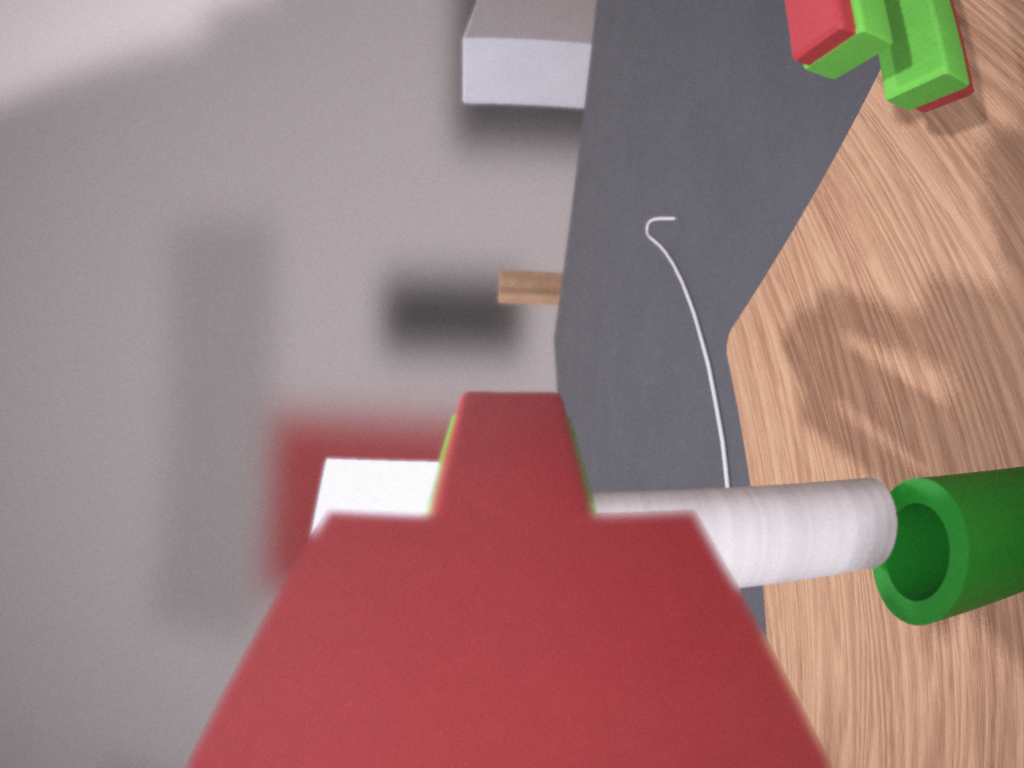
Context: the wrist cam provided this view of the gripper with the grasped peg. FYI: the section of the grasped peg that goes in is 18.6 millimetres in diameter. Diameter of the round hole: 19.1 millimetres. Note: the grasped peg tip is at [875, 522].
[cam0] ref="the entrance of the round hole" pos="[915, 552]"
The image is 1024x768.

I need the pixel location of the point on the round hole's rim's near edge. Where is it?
[949, 547]

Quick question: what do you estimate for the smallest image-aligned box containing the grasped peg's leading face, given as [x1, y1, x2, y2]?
[855, 486, 897, 557]

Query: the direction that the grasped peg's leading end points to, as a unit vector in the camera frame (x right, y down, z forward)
[1.00, 0.01, 0.00]

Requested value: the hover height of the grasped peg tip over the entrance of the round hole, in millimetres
2.3 mm

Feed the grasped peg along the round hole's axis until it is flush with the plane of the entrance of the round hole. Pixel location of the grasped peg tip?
[883, 521]

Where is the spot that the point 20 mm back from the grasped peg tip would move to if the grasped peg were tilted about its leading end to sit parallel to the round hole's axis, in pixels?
[799, 530]

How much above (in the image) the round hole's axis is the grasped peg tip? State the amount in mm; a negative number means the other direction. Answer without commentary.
7.3

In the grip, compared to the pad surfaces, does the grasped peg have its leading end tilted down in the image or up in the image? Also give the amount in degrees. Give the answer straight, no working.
0.0 deg

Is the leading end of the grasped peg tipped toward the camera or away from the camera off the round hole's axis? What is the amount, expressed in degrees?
toward, 1.9 deg

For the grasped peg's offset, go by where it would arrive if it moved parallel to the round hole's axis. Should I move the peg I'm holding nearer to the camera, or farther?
I should move it nearer.

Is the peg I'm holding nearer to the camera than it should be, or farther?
It's farther than it should be.
